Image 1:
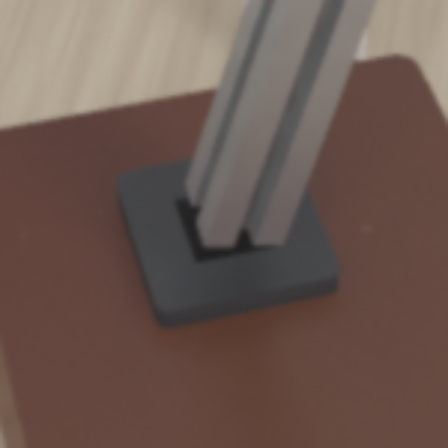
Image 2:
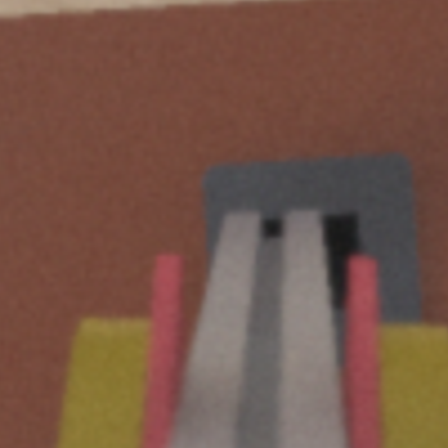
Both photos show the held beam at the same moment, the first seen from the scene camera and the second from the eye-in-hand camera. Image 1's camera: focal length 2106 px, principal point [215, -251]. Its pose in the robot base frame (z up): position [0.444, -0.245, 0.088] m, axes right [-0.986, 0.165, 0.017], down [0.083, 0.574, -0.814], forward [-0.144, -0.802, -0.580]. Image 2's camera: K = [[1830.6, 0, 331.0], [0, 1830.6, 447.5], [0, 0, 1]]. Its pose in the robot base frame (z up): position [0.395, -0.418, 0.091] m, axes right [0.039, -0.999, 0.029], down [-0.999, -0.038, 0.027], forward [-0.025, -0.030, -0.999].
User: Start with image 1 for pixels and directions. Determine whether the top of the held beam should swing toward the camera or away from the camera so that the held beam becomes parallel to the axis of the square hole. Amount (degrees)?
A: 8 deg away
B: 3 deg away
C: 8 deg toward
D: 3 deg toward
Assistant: D
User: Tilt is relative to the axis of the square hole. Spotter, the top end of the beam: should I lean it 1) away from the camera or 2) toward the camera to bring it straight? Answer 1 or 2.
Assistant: 2
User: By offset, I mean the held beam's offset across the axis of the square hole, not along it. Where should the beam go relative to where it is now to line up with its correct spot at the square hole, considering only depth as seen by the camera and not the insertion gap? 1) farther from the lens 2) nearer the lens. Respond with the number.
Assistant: 1
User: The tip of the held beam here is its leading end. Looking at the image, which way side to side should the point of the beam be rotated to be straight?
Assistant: Right
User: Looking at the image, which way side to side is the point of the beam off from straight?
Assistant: Left
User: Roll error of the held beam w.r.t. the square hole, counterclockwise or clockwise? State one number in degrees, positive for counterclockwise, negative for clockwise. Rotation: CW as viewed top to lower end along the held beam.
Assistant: -2
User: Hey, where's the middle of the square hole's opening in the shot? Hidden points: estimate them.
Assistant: [225, 223]
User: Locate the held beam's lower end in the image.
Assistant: [233, 214]
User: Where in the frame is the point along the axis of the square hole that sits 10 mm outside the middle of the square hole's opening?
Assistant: [227, 166]
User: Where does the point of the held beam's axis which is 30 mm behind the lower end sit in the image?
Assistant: [300, 29]
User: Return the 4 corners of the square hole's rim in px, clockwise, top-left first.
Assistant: [173, 200], [254, 184], [278, 246], [195, 263]
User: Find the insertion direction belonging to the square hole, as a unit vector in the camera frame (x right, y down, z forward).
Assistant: [-0.02, 0.81, 0.58]
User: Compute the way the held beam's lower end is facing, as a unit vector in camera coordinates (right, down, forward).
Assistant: [-0.25, 0.81, 0.53]
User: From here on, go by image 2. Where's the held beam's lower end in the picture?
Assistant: [274, 258]
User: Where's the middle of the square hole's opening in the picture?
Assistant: [313, 263]
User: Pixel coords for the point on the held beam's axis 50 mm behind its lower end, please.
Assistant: [269, 358]
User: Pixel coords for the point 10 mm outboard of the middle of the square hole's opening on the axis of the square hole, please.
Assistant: [315, 256]
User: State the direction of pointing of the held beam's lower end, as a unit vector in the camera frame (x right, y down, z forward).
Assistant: [-0.02, -0.26, 0.96]
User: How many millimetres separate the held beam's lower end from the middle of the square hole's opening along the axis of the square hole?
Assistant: 6.3 mm
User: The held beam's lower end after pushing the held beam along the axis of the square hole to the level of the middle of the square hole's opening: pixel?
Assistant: [274, 263]
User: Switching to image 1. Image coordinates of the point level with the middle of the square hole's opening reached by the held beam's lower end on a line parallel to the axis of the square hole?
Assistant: [232, 249]
